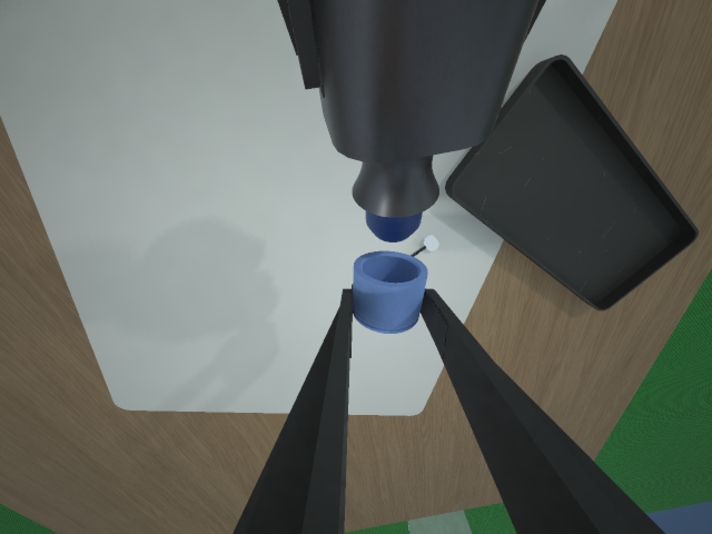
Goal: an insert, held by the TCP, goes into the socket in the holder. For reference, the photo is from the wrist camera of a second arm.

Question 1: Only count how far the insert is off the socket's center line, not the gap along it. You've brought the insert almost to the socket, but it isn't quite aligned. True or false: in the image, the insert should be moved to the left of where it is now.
False

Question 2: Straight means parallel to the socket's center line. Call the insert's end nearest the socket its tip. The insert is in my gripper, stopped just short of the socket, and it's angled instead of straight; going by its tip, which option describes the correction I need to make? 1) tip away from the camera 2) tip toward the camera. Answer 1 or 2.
2

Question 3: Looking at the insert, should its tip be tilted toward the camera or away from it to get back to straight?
toward

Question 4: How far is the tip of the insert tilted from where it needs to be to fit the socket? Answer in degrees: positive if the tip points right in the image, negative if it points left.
+2.0°

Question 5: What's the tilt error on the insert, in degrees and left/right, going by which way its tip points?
2.0° right

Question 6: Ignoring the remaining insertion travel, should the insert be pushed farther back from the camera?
No.

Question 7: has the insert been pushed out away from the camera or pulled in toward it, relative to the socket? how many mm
pushed out away from the camera, 16 mm
